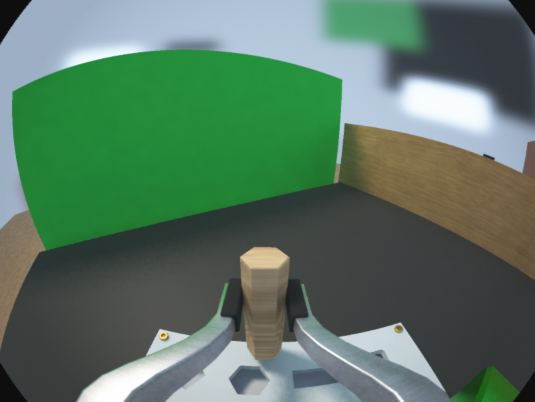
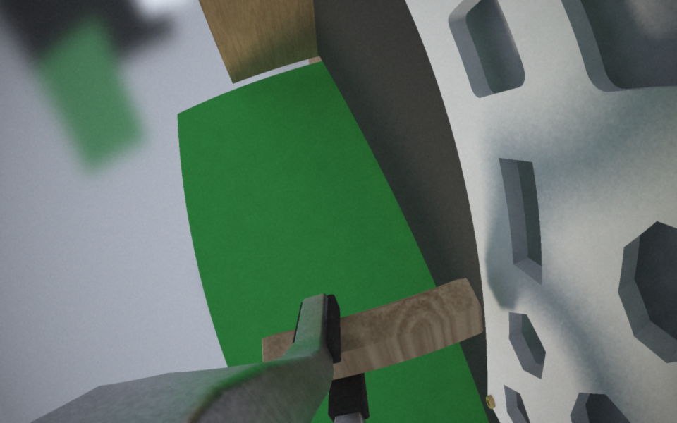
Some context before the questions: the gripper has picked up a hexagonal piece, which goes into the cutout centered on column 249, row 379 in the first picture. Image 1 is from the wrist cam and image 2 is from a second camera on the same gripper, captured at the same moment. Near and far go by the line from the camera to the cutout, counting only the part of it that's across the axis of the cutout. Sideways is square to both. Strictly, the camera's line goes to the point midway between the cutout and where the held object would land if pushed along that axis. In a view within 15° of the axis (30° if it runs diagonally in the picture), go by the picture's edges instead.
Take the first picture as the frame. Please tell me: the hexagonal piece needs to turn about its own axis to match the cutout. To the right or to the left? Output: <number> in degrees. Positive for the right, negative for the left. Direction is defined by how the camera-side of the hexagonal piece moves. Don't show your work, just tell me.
0

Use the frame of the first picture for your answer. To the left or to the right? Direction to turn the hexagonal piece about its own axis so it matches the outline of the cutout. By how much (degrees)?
0 deg

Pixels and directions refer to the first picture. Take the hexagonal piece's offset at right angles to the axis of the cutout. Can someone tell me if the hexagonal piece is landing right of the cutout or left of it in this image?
It's landing right of it.

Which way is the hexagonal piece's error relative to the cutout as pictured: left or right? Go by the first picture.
Right

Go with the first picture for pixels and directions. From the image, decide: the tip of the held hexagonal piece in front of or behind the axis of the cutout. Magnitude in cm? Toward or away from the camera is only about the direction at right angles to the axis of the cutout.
1.41 cm behind

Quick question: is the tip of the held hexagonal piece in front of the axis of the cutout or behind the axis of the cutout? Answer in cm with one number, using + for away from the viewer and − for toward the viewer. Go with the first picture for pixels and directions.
1.41
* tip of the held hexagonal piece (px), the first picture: [264, 348]
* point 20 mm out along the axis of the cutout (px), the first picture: [246, 360]
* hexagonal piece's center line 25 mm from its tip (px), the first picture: [264, 315]
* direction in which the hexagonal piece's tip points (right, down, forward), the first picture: [-0.02, 0.97, 0.24]
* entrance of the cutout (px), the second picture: [525, 344]
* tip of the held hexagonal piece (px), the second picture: [470, 304]
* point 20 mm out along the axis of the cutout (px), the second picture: [447, 379]
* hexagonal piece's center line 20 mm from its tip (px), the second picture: [396, 331]
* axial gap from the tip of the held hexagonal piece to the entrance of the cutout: 0.76 cm
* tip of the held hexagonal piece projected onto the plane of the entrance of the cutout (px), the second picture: [496, 293]
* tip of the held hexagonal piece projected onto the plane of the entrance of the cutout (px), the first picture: [264, 356]
